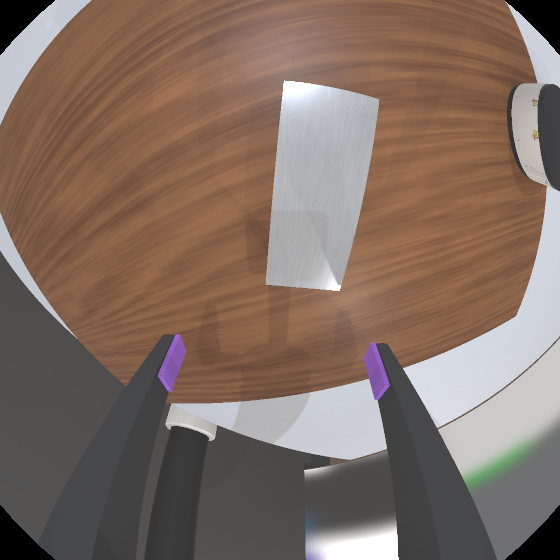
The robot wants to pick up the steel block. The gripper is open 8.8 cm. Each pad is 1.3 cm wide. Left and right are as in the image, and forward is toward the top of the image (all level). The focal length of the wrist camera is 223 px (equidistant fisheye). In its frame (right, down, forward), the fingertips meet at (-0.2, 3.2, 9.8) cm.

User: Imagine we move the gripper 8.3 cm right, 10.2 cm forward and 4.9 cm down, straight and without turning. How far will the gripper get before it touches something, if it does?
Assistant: About 8.2 cm

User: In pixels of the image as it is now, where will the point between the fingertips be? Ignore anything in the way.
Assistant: (431, 132)

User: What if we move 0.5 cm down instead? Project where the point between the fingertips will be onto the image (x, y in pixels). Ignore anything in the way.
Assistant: (275, 343)
